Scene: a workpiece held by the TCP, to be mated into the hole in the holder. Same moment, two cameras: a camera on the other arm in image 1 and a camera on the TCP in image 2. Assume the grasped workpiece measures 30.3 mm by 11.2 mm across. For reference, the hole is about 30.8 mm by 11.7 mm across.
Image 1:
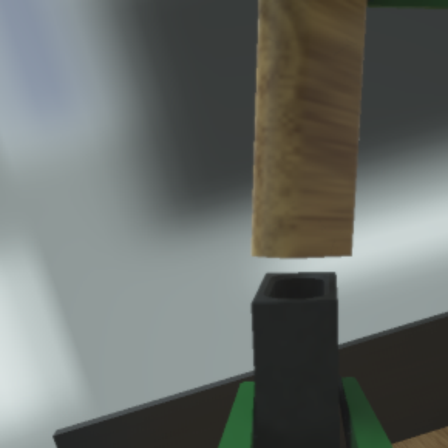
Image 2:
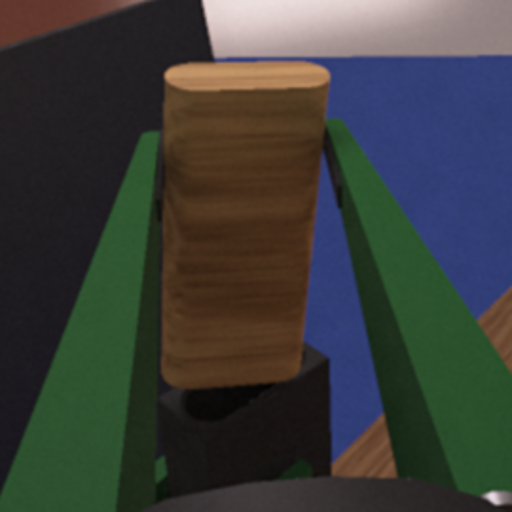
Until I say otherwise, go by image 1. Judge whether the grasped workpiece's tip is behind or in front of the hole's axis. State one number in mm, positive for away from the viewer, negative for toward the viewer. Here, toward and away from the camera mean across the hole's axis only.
-5

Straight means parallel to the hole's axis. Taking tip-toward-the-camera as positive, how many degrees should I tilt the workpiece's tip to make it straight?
-4.8 degrees

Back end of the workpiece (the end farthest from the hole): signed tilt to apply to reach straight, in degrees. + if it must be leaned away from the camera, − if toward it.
-4.8°

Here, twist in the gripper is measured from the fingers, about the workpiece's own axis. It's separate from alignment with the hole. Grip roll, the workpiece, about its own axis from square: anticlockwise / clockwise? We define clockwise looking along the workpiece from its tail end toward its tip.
Anticlockwise

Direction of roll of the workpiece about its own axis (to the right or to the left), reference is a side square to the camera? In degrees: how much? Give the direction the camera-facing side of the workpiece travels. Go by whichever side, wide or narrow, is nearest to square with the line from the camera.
32.1° left

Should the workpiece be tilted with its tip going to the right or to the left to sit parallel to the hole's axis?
Right

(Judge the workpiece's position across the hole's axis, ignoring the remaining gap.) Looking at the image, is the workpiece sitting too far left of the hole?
No

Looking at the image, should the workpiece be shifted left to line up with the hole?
Yes

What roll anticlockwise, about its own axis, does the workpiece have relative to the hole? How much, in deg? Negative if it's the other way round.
-30.6
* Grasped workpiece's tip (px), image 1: [304, 255]
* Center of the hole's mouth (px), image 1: [297, 284]
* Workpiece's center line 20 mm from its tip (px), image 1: [308, 158]
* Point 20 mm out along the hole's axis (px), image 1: [295, 192]
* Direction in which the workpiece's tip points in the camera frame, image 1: [-0.04, 0.98, 0.20]
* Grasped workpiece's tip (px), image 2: [231, 366]
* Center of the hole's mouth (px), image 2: [244, 377]
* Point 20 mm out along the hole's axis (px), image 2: [239, 306]
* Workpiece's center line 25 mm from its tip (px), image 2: [236, 273]
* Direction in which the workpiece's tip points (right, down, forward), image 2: [-0.05, 0.88, 0.47]
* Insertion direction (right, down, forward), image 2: [0.06, 0.88, 0.48]
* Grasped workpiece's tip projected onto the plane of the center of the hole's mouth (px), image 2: [233, 391]
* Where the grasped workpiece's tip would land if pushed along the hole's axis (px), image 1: [304, 288]

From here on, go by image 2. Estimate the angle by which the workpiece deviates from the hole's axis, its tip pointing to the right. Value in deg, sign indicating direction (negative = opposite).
-6.2

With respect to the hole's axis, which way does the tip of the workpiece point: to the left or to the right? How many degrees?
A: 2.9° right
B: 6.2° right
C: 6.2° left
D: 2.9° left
C
